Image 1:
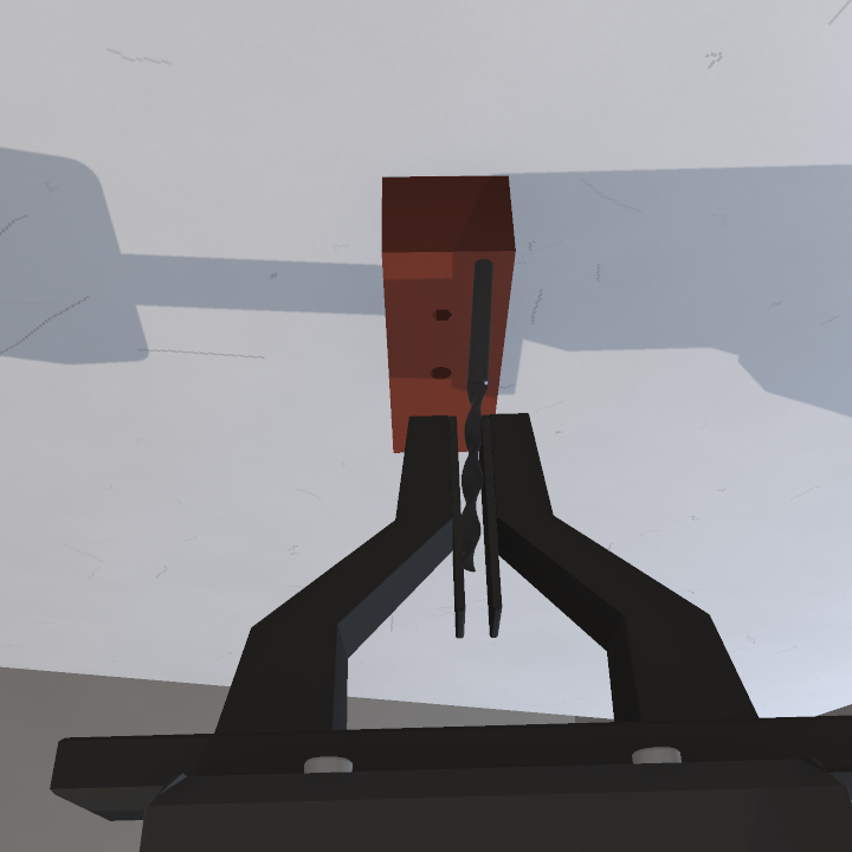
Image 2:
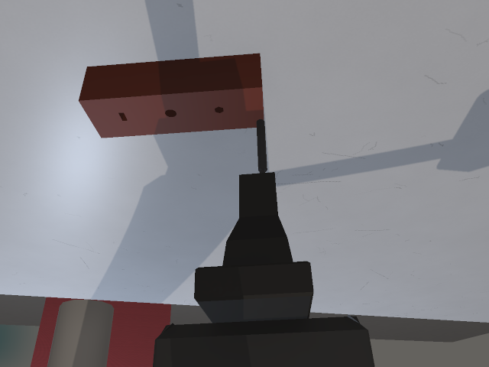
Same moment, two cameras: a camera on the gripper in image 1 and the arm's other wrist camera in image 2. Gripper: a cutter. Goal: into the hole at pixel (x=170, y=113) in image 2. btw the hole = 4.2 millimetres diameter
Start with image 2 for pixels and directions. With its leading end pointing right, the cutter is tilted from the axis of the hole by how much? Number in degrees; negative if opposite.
1.4

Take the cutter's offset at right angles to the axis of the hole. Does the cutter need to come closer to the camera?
Yes.

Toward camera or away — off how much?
1.8 mm away from the camera.

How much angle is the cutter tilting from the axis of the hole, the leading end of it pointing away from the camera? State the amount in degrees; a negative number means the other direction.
5.3

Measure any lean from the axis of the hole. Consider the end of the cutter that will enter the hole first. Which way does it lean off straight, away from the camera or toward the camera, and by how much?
Away from the camera, 5.3°
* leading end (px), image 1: (484, 263)
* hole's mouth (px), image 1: (440, 373)
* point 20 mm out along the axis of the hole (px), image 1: (443, 464)
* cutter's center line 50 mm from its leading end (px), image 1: (468, 551)
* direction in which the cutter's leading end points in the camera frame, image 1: [0.07, -0.86, 0.51]
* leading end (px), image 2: (260, 121)
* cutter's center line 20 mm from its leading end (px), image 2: (262, 162)
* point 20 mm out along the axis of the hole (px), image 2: (166, 157)
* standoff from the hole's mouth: 1.4 mm
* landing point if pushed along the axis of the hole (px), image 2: (260, 118)
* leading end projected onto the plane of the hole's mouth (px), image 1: (483, 257)

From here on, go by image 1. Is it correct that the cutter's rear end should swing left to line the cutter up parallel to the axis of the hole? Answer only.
no

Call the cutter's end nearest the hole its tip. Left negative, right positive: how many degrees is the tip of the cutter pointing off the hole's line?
5.4°

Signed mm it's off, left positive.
-8.6 mm

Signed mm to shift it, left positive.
8.6 mm
